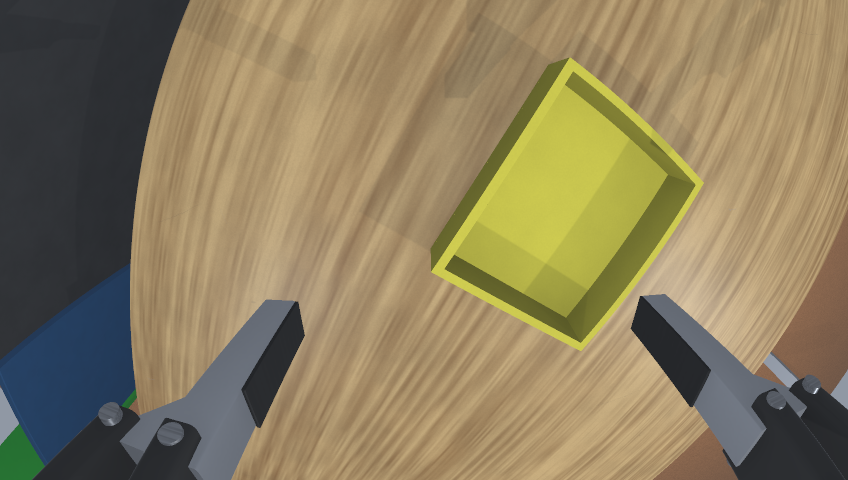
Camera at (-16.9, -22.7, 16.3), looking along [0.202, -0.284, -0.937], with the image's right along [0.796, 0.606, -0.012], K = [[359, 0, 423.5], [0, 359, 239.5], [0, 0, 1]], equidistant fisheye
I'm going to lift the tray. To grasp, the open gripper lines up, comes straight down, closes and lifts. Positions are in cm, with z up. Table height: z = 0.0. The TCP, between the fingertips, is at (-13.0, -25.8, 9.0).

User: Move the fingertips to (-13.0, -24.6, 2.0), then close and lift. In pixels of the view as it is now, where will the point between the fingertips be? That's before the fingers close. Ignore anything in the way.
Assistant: (475, 207)

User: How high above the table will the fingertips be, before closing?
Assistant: 2.0 cm

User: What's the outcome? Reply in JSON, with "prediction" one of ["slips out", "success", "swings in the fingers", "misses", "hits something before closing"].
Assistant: {"prediction": "success"}
